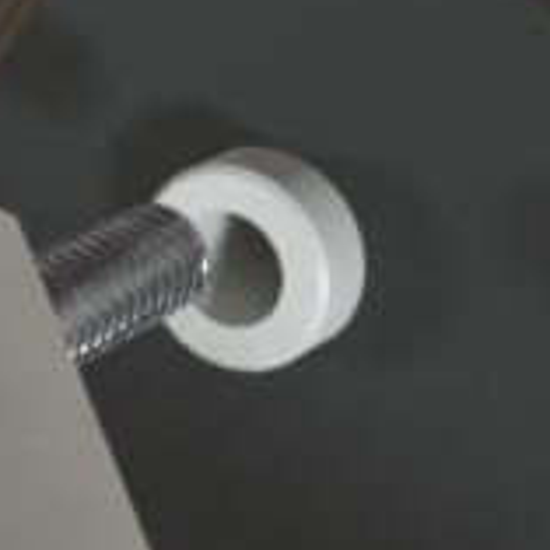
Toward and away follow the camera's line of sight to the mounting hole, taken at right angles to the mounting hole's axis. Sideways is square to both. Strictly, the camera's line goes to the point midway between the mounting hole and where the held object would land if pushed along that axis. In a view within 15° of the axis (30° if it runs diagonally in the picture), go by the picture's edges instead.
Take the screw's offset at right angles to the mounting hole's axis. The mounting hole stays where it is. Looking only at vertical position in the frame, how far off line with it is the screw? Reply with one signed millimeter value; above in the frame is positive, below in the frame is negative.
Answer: +2.2 mm

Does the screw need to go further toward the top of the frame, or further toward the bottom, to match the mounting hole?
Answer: Further toward the bottom

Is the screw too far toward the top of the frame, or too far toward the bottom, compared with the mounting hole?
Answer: Too far toward the top

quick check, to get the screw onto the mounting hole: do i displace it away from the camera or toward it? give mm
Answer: away from the camera, 1.4 mm
